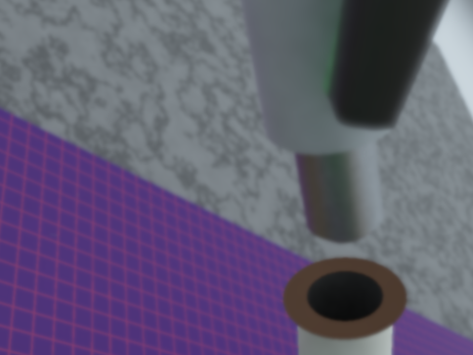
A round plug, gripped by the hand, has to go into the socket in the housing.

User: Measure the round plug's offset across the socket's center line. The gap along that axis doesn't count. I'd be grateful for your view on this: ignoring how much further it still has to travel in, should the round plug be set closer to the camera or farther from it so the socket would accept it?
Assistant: farther

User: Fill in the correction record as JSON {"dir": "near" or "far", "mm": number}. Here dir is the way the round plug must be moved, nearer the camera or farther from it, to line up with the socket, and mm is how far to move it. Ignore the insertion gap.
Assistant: {"dir": "far", "mm": 1.3}

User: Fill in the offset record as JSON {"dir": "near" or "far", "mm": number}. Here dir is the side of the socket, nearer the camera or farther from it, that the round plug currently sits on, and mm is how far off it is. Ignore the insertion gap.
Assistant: {"dir": "near", "mm": 1.3}

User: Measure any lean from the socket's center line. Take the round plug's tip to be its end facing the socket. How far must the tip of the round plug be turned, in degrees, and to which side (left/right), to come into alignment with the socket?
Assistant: 7 degrees, left
